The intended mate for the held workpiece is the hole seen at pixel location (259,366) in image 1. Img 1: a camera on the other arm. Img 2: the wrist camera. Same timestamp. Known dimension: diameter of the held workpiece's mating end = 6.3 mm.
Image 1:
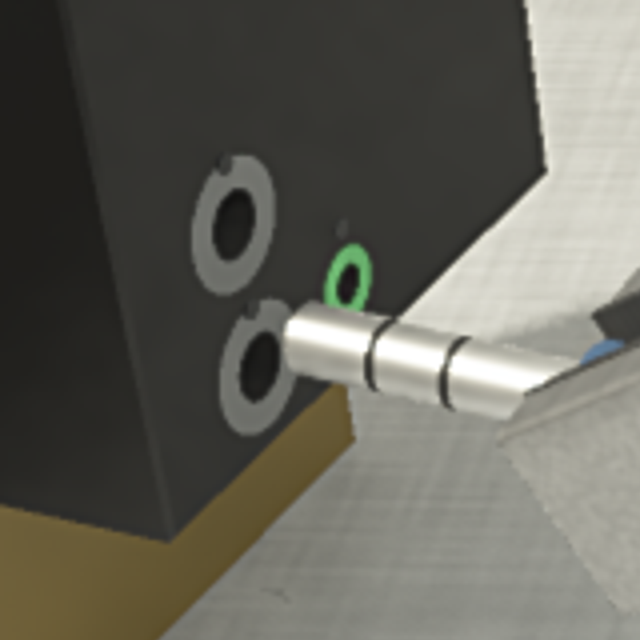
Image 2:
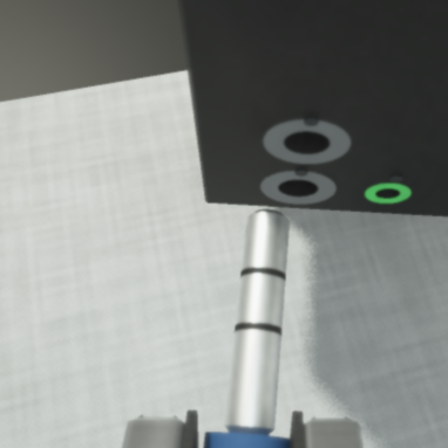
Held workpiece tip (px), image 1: (297, 335)
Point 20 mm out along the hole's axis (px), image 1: (451, 404)
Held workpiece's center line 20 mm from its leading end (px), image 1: (493, 380)
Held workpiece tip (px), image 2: (268, 214)
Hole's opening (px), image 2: (298, 188)
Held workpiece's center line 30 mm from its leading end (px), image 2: (248, 436)
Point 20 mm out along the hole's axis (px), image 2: (294, 307)
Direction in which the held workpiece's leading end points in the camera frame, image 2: [0.07, -0.90, 0.44]
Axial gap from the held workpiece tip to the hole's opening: 8.5 mm
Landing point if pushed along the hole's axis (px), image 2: (271, 164)
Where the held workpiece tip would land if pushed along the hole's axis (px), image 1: (215, 319)
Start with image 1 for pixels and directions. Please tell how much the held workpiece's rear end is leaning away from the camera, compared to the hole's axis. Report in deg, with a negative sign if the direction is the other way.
-1
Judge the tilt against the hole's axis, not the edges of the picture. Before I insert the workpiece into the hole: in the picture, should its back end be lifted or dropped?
Lifted
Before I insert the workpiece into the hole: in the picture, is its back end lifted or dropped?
Dropped
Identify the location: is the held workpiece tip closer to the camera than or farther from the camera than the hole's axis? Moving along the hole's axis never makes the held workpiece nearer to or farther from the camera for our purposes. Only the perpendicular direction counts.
Closer
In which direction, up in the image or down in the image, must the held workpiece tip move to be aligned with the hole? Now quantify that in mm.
Down, 3.3 mm
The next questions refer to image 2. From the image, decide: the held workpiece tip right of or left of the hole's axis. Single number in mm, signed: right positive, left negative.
-4.4
